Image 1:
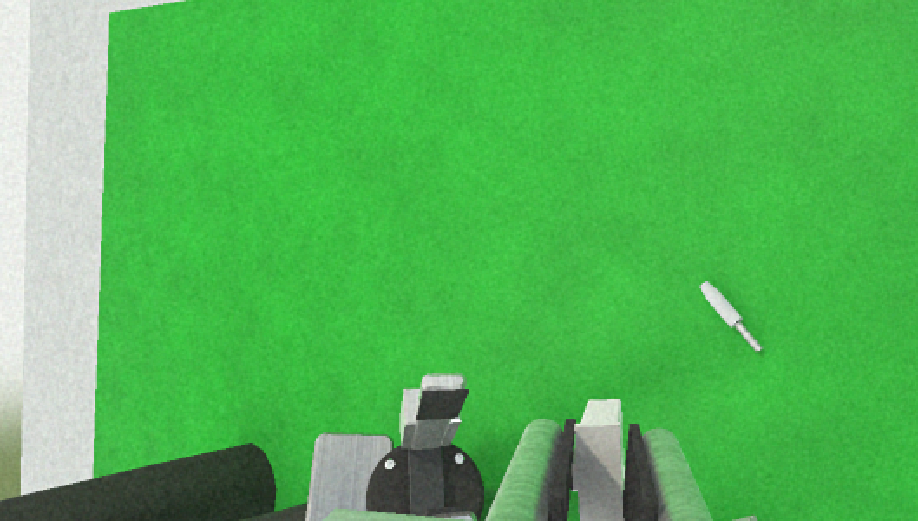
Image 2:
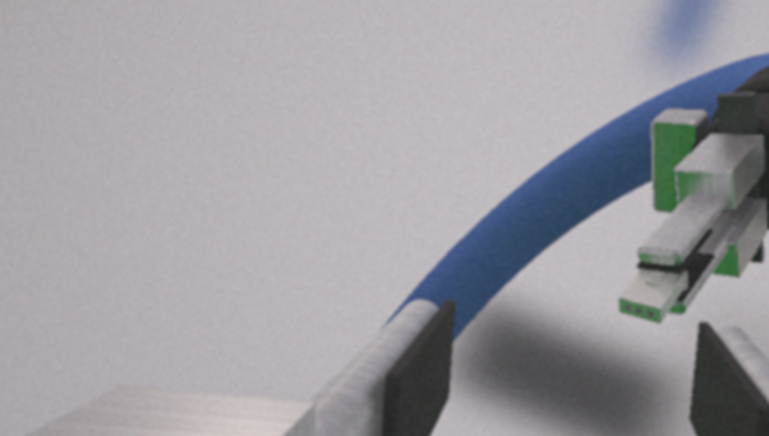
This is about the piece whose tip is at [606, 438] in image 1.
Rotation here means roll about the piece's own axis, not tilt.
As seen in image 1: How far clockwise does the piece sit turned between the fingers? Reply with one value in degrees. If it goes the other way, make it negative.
-7.5

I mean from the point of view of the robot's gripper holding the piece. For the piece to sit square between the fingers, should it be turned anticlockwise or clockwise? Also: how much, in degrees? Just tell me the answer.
clockwise, 7.5°

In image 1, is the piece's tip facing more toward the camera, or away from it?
away

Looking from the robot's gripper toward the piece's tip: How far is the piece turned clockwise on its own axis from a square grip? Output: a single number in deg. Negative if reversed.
-7.5
